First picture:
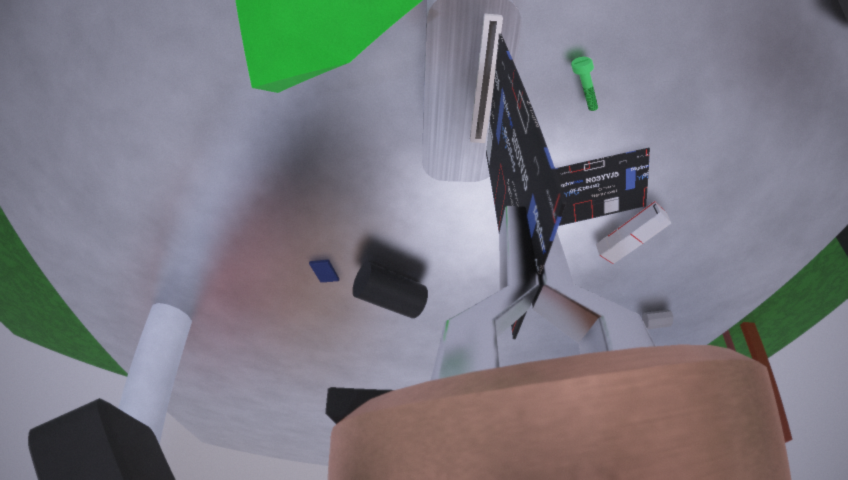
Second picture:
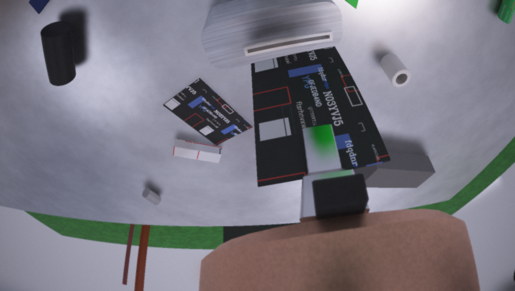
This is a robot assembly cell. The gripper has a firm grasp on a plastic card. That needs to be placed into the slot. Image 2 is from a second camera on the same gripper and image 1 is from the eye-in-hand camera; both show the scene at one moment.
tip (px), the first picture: (493, 98)
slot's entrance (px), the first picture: (485, 84)
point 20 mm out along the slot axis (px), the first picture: (491, 108)
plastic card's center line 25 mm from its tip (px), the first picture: (502, 134)
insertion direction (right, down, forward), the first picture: [0.01, -0.76, 0.65]
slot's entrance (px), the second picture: (288, 43)
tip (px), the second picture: (293, 54)
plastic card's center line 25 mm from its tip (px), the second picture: (300, 77)
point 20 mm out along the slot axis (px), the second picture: (293, 58)
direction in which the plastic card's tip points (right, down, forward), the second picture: [-0.05, -0.79, 0.61]
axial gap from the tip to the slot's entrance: 13 mm
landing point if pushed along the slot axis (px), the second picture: (289, 44)
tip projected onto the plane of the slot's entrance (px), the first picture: (489, 83)
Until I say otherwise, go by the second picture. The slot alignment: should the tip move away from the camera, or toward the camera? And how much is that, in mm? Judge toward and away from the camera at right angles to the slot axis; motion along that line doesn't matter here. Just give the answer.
2 mm toward
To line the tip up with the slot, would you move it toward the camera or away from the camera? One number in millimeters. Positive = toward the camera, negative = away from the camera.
2
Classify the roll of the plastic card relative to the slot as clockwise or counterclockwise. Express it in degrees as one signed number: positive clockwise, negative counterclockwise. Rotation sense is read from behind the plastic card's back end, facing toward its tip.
-2
